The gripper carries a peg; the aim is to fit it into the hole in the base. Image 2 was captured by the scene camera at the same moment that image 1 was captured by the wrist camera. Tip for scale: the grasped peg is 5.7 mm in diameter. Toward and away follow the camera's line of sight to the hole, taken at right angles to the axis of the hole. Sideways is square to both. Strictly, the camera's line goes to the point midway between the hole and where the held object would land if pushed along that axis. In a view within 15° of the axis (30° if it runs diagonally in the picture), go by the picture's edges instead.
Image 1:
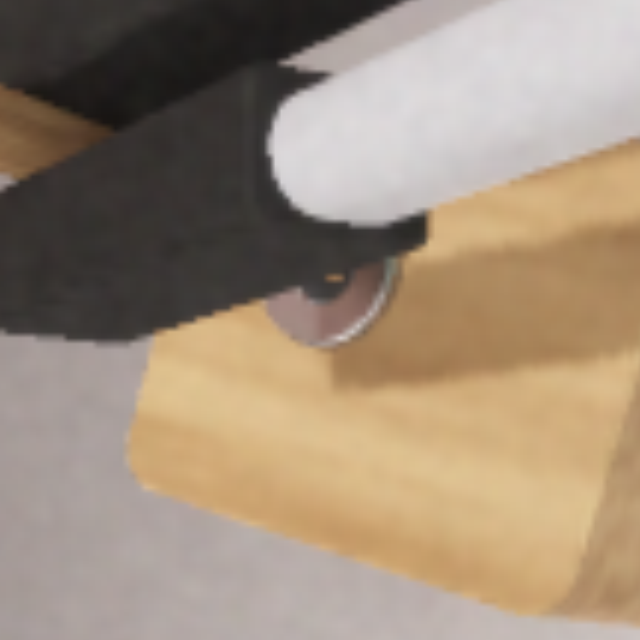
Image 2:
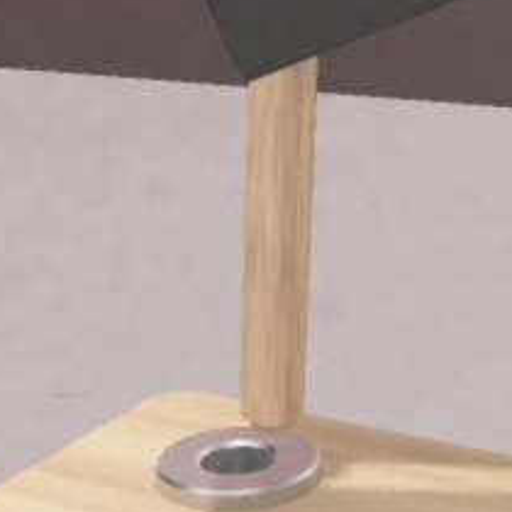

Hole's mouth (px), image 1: (322, 263)
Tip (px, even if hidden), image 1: (331, 252)
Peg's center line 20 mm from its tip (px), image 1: (221, 211)
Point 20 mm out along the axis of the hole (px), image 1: (195, 222)
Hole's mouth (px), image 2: (237, 457)
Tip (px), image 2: (271, 421)
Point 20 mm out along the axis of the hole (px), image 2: (222, 245)
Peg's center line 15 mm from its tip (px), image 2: (276, 263)
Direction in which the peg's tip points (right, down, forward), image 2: [-0.06, 0.86, 0.50]
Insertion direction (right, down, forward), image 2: [0.03, 0.88, 0.47]
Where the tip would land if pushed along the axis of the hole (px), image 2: (273, 459)
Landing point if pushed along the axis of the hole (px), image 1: (353, 259)
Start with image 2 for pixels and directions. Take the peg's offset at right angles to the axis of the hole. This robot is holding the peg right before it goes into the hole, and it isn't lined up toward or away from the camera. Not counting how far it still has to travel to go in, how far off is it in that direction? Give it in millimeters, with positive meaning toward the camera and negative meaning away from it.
+1.1 mm
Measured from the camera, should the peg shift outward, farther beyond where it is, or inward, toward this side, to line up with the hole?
Outward
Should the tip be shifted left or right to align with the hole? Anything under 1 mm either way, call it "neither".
Left
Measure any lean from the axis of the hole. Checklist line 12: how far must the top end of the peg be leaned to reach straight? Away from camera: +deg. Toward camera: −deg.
3°
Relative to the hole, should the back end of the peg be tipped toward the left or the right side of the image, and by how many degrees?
Toward the left side, 5 degrees
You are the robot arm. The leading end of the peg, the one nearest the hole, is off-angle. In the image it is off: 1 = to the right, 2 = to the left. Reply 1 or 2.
2
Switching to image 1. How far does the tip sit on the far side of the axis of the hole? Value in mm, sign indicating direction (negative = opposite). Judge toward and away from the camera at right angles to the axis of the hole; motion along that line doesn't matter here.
-3.2
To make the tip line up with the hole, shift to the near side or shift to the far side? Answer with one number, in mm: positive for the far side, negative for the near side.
+3.2
